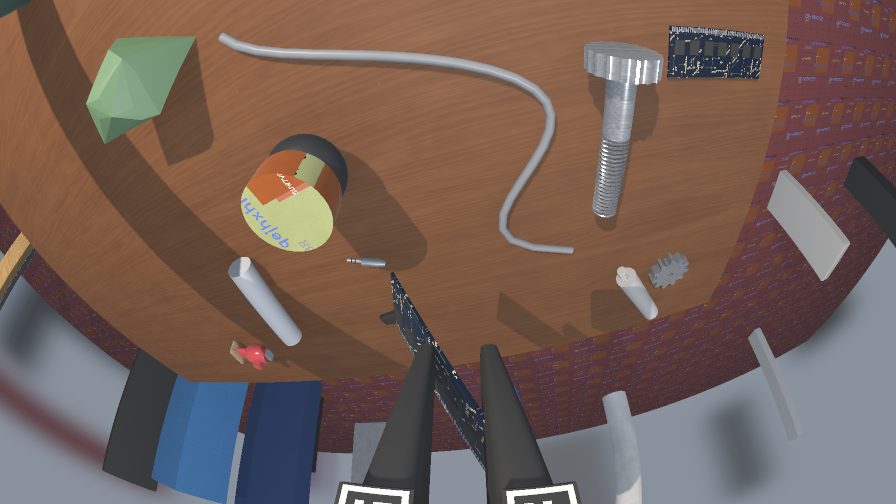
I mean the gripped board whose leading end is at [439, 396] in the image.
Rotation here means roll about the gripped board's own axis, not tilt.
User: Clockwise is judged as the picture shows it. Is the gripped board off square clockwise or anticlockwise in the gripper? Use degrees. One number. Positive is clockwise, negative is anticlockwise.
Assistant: -30
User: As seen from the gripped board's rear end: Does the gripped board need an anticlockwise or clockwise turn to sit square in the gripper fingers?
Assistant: clockwise
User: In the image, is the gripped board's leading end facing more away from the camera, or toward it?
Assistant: away
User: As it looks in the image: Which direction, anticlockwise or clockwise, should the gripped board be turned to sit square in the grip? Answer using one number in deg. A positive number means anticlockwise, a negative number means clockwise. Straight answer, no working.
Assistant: -30
